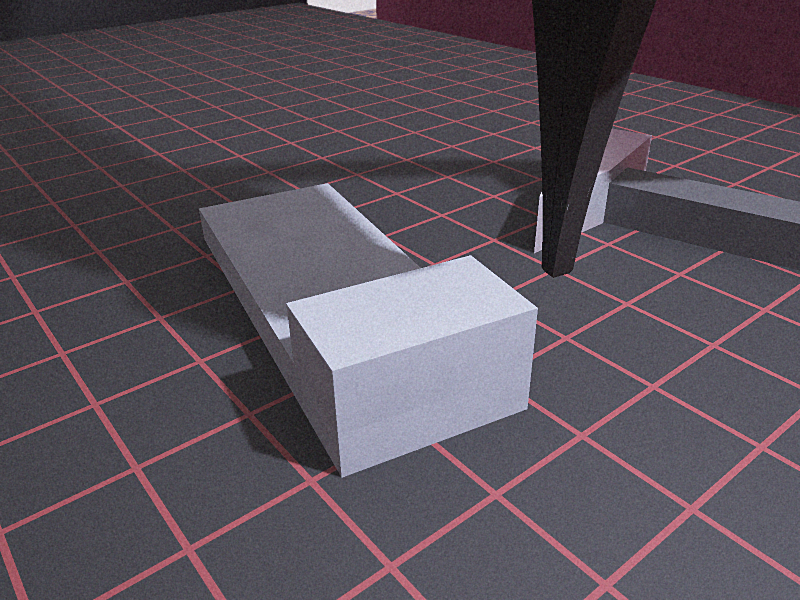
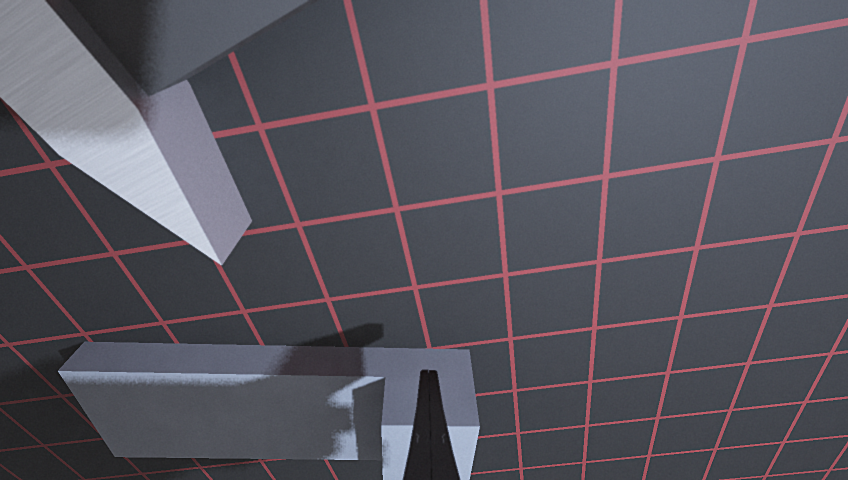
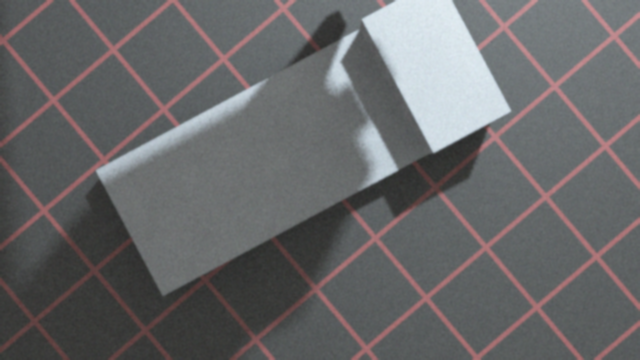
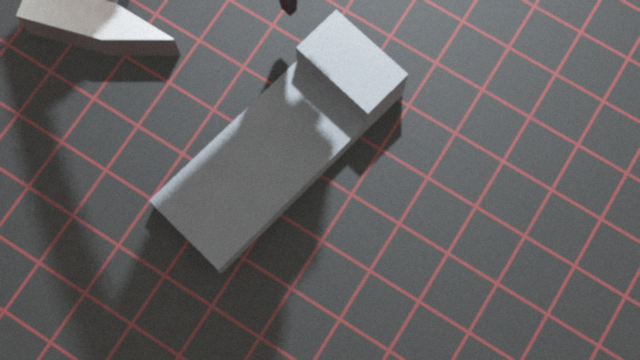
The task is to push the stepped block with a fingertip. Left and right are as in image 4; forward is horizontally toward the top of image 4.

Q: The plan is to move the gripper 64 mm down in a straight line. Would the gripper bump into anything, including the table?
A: Yes
